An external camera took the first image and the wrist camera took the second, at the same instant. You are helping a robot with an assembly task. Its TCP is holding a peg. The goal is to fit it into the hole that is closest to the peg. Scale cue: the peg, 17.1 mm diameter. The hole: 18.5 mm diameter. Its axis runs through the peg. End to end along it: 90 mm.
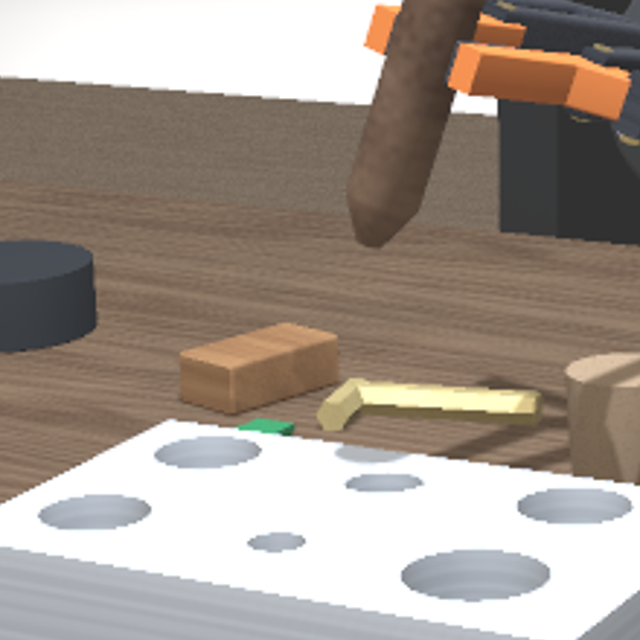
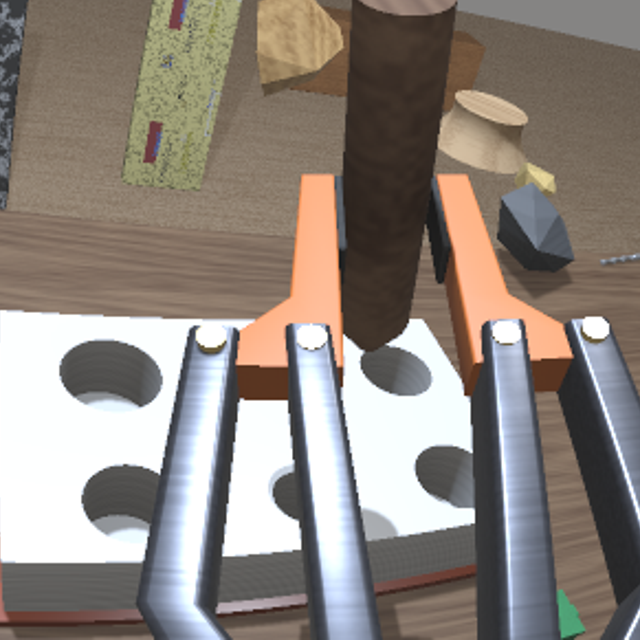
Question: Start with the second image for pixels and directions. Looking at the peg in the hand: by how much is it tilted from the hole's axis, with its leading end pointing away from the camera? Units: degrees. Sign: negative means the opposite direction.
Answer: 16
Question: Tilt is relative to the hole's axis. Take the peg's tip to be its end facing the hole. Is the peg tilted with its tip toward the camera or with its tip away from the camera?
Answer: It's tilted 16° with its tip away from the camera.
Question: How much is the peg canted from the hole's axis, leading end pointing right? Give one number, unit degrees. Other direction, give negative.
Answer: 9
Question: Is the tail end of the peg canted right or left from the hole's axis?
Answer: Left
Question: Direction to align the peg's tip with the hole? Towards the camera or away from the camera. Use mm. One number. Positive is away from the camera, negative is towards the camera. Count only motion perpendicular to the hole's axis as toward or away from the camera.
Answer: -2.3
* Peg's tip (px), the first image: [368, 244]
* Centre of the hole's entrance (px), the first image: [383, 477]
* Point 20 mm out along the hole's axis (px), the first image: [381, 394]
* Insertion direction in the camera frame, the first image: [0.05, 0.93, 0.37]
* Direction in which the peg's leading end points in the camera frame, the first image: [-0.26, 0.89, 0.38]
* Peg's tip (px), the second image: [368, 342]
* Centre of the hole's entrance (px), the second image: [306, 493]
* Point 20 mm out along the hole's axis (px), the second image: [326, 446]
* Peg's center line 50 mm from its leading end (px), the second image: [386, 181]
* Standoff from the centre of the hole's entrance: 55.3 mm
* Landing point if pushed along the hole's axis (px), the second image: [309, 487]
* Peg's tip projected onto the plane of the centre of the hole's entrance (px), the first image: [374, 479]
